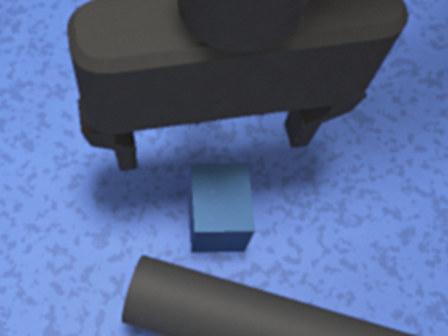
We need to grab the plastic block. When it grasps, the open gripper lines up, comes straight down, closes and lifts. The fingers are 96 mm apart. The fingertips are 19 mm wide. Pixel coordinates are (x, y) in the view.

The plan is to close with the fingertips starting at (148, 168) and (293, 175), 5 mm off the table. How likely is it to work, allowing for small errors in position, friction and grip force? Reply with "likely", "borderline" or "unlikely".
unlikely
